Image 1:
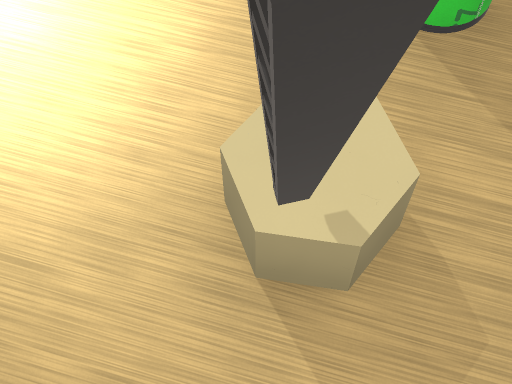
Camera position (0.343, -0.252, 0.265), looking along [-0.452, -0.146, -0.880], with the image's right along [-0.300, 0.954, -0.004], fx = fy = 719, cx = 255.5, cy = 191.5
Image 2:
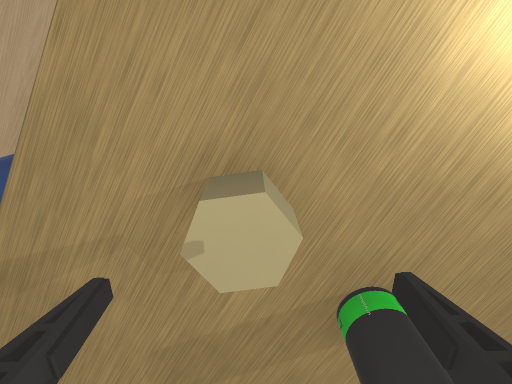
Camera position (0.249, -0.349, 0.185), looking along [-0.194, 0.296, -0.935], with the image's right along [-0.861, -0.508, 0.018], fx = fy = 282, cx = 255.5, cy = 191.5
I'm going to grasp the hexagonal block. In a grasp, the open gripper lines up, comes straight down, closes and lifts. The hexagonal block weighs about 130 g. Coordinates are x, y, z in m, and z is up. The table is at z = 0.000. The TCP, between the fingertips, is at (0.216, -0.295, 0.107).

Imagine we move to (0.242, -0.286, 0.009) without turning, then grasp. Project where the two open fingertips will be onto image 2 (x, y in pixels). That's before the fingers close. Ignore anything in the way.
(137, 180) and (282, 178)

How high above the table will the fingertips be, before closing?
0.009 m

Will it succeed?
No.
